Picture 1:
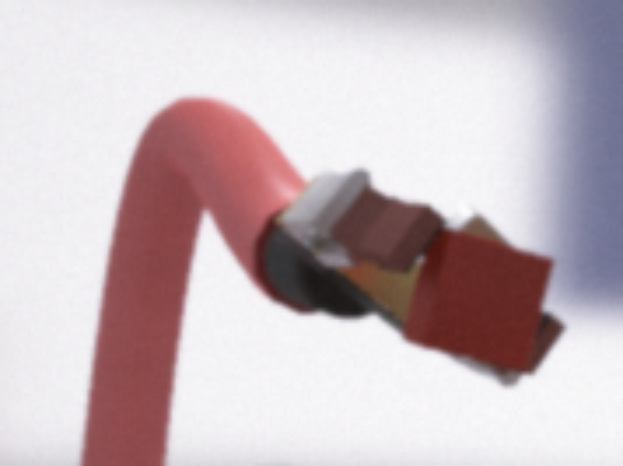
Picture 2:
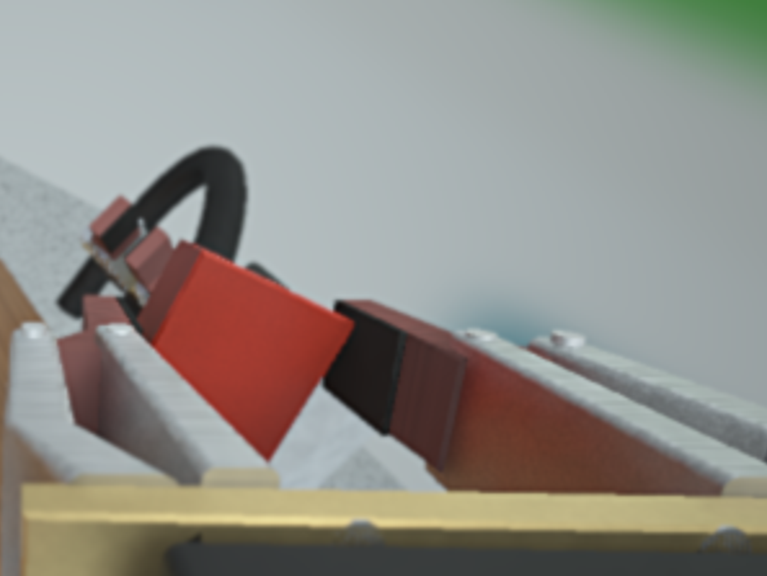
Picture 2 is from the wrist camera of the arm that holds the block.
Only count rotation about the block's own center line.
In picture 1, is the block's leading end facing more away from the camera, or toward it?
toward

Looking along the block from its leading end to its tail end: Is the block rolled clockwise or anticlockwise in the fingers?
anticlockwise

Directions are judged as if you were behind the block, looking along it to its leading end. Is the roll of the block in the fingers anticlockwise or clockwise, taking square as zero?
clockwise

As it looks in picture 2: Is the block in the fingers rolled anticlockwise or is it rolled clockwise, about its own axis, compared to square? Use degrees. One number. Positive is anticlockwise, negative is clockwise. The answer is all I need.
-24
